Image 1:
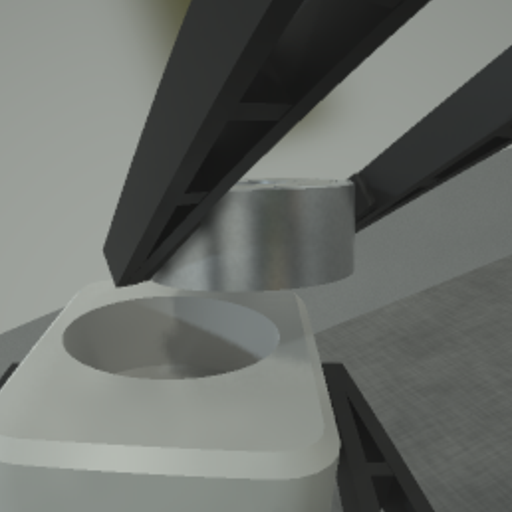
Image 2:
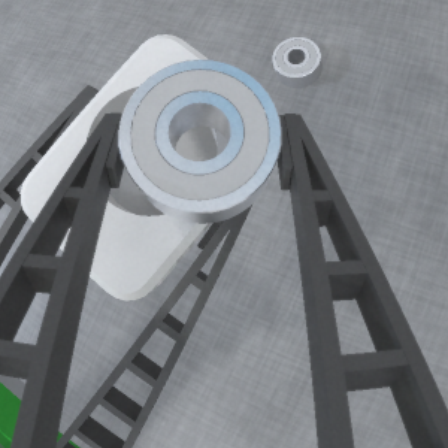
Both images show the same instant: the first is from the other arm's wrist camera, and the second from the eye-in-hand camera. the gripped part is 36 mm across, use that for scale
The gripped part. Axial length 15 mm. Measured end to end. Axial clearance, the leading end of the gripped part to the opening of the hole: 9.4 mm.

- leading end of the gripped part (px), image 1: [250, 268]
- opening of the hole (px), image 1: [170, 330]
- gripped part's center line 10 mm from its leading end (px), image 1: [248, 211]
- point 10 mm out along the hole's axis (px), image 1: [170, 274]
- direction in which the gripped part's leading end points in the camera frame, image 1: [0.05, 0.94, 0.35]
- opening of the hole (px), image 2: [149, 148]
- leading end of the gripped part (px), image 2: [202, 152]
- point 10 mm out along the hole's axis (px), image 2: [143, 140]
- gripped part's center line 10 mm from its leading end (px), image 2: [200, 138]
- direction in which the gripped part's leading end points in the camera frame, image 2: [0.01, 0.33, 0.94]
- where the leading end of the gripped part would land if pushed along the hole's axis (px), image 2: [203, 158]
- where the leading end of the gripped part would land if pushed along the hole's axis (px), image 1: [248, 318]

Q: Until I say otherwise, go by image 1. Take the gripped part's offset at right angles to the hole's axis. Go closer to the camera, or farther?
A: Closer.

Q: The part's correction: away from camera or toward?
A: Toward the camera.

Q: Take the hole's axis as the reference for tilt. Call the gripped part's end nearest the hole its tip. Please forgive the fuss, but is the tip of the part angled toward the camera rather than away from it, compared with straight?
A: Yes

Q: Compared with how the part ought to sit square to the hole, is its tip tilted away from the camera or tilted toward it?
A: Toward it

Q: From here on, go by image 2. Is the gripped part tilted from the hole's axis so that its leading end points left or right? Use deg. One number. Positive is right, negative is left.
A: 0
